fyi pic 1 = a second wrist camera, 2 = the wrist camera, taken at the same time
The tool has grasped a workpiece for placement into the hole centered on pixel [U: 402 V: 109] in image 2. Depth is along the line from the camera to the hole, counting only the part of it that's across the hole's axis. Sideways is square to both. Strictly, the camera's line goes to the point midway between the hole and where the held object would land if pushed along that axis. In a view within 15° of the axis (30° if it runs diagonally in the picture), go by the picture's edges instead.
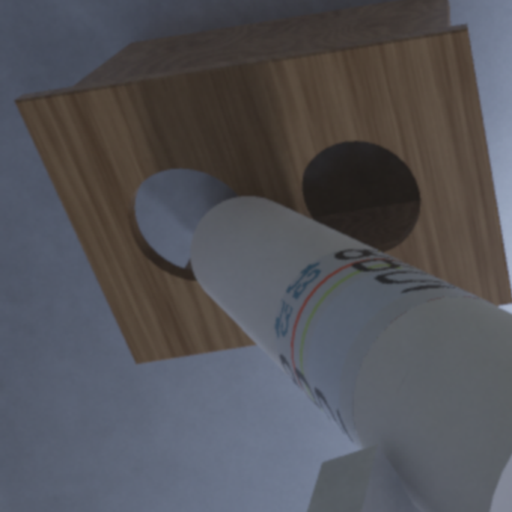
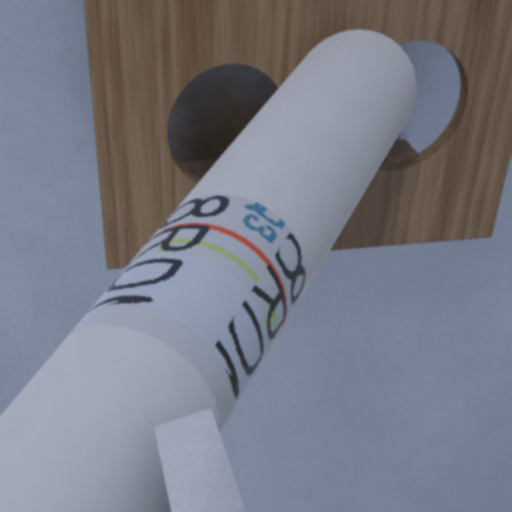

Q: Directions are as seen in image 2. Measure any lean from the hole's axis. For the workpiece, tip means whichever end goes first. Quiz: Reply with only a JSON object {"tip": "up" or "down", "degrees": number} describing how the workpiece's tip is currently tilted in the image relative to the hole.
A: {"tip": "up", "degrees": 11}

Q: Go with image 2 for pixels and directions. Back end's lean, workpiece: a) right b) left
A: b

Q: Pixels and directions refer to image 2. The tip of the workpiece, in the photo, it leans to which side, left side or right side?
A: right

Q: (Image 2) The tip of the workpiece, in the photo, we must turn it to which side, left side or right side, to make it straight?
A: left

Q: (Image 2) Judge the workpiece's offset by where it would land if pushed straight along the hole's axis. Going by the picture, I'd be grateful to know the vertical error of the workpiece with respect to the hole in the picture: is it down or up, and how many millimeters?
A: Up, 3.4 mm

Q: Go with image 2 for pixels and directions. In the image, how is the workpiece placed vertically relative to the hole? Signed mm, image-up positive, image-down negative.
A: +3.4 mm

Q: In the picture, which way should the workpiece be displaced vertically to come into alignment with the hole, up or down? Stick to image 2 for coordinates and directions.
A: Down

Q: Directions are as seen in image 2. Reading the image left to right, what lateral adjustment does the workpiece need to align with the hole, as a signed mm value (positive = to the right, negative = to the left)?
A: +10.0 mm

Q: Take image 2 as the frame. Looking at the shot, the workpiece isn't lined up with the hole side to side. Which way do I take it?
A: Right

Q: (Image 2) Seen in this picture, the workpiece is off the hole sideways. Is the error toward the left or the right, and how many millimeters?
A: Toward the left, 10.0 mm
